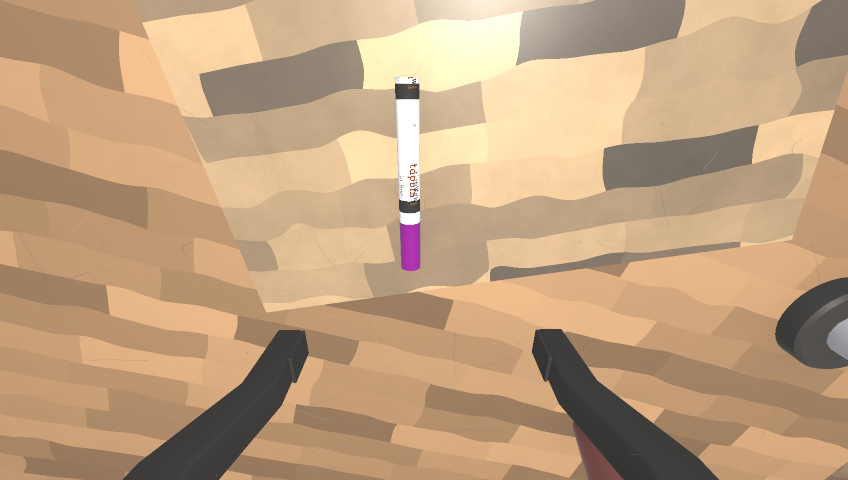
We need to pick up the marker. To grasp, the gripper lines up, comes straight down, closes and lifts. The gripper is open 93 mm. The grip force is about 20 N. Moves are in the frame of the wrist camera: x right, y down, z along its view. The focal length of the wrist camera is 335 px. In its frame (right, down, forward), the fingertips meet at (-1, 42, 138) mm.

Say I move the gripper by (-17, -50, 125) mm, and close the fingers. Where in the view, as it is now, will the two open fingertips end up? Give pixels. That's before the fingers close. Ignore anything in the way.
(341, 228) and (460, 228)

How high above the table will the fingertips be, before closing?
8 mm

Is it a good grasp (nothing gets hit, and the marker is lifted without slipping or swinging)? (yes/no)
yes

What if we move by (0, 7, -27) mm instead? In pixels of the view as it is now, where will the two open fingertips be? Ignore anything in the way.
(278, 388) and (559, 386)

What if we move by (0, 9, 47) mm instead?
(336, 331) and (505, 330)
